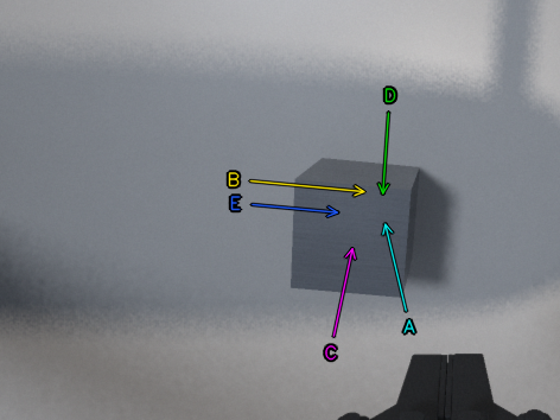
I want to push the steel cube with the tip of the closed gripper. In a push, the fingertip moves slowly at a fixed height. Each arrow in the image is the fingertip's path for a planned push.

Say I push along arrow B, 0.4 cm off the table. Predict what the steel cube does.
It slides, and turns clockwise by about 50° (seen from above).
